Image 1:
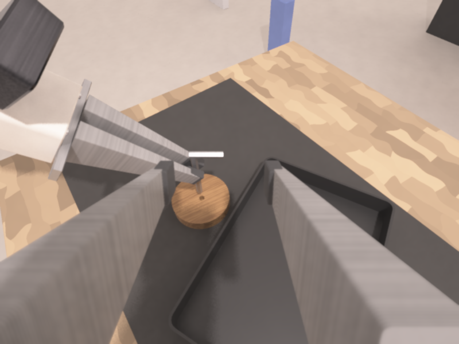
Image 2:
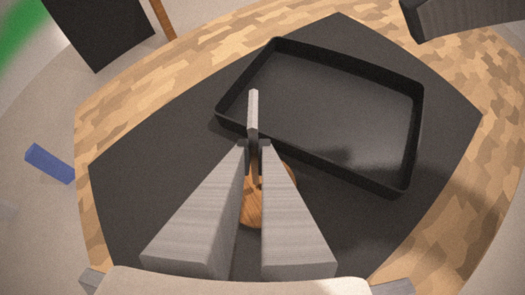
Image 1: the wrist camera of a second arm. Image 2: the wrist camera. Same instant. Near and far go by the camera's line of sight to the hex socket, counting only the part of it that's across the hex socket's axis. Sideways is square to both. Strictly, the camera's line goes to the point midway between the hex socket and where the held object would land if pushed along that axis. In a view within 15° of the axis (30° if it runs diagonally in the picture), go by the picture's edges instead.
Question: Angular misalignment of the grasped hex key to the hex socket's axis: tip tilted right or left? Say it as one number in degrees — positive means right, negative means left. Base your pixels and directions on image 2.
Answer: -8

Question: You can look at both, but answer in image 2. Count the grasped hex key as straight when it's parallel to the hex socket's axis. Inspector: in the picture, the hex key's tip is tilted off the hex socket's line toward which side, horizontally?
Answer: Left

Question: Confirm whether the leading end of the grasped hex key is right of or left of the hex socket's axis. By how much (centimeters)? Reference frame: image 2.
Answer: Left, 0.08 cm

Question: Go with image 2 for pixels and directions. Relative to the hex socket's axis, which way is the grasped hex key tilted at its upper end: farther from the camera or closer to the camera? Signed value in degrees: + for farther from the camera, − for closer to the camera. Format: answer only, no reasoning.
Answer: 0
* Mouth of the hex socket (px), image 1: [201, 197]
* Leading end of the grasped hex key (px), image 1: [199, 191]
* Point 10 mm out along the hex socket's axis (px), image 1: [200, 193]
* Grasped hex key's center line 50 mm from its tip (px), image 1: [195, 169]
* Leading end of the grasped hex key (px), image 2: [256, 182]
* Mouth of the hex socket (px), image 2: [259, 186]
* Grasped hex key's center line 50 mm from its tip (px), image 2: [254, 152]
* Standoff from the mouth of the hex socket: 1.34 cm
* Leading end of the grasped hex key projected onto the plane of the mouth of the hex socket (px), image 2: [258, 187]
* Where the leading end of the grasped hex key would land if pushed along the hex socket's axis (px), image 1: [201, 197]
